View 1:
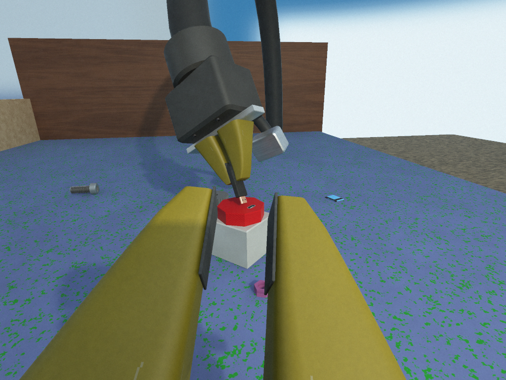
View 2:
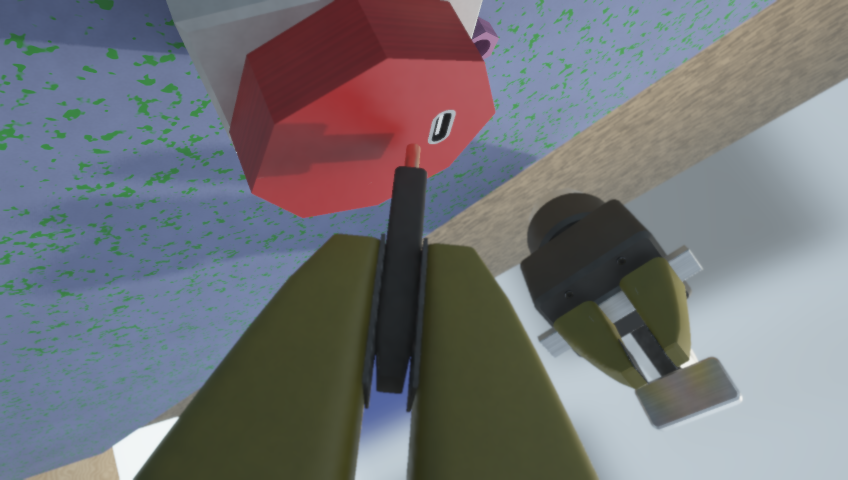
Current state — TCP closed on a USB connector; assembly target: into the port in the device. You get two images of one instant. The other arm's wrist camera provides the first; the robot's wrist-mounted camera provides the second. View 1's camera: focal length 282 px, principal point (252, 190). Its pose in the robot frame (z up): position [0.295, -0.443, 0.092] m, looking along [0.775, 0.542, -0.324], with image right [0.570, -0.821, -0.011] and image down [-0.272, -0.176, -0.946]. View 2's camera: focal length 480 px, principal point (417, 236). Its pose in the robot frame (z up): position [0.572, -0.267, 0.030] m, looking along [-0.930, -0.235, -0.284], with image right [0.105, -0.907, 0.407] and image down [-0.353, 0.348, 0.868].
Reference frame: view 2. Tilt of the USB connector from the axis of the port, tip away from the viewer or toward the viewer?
Away

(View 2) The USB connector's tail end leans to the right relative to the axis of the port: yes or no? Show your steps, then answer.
Tip at (412, 158)
30 mm back along its center line: (397, 313)
If it were straight, that would be at (487, 309)
The difference has a component of 75.1 px to the left
At about 6.4 px/mm, that's 75.1 / 6.4 = 11.7 mm
Its tail end leans asin(11.7 / 30) = 23° that way, so its tip points to the right
So: No

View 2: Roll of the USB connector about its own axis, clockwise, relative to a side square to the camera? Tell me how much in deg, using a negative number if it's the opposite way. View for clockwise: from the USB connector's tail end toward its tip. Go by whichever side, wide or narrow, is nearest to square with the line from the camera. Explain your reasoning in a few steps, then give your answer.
Across its tip, its midline runs from (405, 157) to (419, 158)
Square to the camera, that would run from (405, 157) to (419, 158)
So it's rolled about 0°
So: 0

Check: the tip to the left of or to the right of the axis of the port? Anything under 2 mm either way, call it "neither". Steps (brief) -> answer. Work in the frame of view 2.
Tip at (412, 158), port at (441, 127)
Gap along the axis ≈ 2.7 mm
Pushed straight in, it lands at (406, 146)
Its miss has a component of 39.3 px to the left
Scale that way ≈ 5.56 px/mm
Offset = 39.3 / 5.56 = 7.1 mm
So: Left
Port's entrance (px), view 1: (251, 206)
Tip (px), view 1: (244, 203)
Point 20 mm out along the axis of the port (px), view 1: (251, 186)
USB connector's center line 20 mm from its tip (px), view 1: (237, 183)
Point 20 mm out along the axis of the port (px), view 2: (491, 223)
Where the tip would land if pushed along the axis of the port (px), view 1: (244, 206)
